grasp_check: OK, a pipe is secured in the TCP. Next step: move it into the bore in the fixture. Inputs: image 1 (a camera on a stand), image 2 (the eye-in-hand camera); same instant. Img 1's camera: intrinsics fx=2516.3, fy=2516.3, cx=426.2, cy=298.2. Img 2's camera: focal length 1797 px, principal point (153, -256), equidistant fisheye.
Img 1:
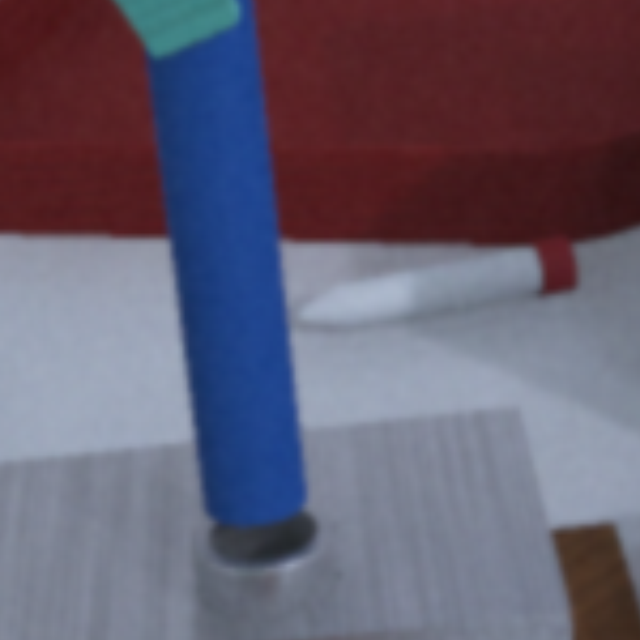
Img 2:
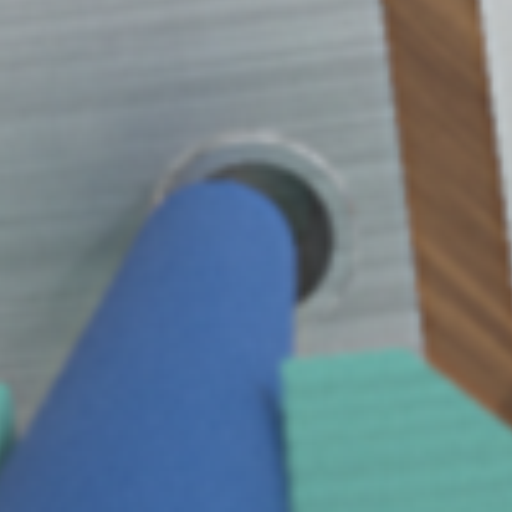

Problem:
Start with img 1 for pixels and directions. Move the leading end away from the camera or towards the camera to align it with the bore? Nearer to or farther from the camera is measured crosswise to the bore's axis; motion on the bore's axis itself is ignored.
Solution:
towards
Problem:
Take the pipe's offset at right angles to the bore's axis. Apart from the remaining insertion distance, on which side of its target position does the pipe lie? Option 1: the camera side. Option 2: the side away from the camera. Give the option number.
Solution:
2
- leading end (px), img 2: (214, 257)
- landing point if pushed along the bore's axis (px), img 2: (213, 253)
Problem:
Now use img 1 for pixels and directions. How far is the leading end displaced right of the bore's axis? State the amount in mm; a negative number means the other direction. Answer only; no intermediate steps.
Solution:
0
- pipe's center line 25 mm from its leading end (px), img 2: (199, 315)
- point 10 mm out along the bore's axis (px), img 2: (260, 260)
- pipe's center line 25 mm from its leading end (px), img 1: (233, 318)
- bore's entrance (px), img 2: (253, 241)
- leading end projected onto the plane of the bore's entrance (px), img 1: (257, 519)
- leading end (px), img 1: (255, 502)
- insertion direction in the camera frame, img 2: [0.00, 0.13, 0.99]
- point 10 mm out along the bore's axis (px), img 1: (254, 462)
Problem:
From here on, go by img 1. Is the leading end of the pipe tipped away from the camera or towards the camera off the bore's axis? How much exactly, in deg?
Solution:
4.6° towards
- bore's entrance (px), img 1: (262, 532)
